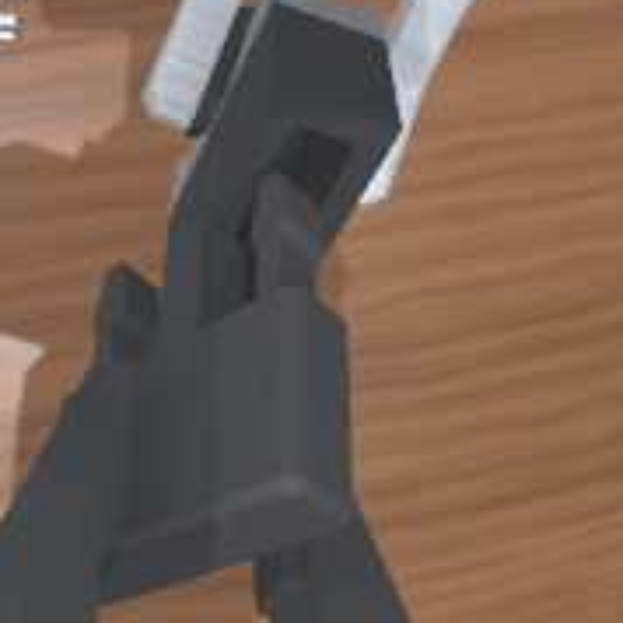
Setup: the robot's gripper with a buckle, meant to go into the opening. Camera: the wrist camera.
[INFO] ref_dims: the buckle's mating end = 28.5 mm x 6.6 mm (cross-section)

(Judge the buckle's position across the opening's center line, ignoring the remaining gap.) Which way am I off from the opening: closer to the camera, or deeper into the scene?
Closer to the camera.
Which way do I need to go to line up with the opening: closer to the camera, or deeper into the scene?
Deeper into the scene.
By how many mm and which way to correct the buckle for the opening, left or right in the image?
7.4 mm right
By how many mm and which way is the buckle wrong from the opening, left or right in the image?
7.4 mm left
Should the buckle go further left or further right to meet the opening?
right
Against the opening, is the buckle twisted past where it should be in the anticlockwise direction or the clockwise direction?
clockwise
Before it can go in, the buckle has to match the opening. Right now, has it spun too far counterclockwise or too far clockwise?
clockwise
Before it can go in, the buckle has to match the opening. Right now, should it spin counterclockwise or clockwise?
counterclockwise
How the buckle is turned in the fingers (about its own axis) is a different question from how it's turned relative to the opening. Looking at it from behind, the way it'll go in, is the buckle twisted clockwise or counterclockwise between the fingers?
clockwise
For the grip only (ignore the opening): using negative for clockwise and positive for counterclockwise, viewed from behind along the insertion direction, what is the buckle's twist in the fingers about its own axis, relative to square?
-28°
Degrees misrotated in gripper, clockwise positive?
+28°
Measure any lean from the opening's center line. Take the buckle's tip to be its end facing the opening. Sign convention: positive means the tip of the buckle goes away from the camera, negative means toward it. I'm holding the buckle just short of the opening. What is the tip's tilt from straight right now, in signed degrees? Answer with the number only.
-4
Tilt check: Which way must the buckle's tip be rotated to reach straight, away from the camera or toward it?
The tip must be rotated 4° away from the camera.
